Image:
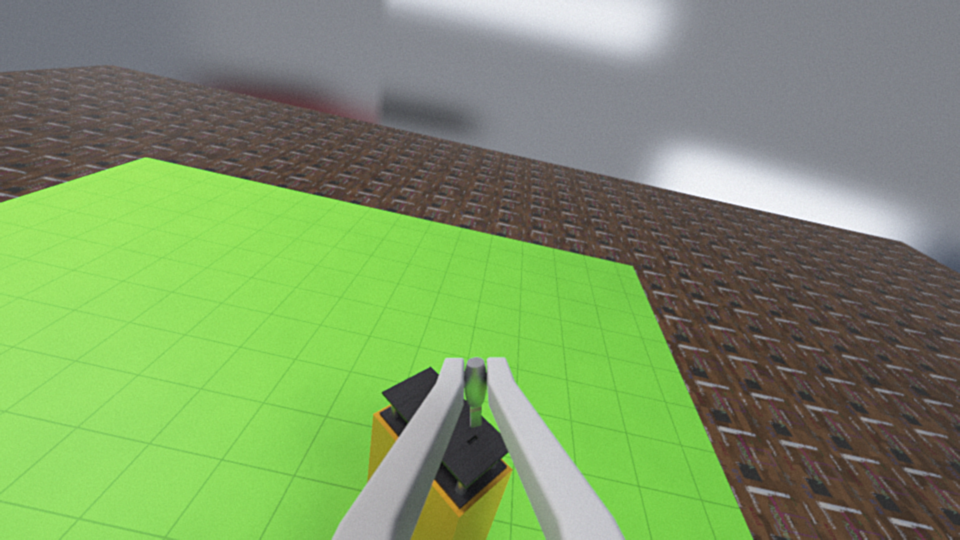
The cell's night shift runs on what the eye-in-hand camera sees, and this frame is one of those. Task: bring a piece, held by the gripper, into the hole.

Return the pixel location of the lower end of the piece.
(475, 425)
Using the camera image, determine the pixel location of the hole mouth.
(472, 439)
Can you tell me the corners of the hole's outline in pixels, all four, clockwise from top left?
(466, 441), (475, 435), (478, 438), (469, 444)
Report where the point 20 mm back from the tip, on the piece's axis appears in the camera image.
(475, 393)
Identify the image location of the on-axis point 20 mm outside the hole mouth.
(481, 409)
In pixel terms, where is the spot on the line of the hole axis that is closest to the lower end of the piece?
(477, 423)
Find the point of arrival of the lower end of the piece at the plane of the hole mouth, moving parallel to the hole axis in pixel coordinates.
(471, 441)
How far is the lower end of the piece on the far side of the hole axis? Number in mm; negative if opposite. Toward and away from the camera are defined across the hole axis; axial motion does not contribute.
-1.2
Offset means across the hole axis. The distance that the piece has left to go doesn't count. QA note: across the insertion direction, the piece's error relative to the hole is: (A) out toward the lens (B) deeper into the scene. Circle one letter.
A
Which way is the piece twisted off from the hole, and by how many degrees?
Clockwise, 28°
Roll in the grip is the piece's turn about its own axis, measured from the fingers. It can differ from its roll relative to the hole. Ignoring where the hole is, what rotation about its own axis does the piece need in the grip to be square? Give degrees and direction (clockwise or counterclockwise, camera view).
16° clockwise
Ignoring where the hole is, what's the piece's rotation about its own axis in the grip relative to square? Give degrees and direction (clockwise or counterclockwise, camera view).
16° counterclockwise
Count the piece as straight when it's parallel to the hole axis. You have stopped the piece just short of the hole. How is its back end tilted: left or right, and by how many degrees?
Left, 10°
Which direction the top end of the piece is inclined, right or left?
It is inclined to the left.
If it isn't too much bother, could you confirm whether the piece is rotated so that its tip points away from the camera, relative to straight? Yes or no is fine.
Yes
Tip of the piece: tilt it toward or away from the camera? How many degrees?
Toward, 3°
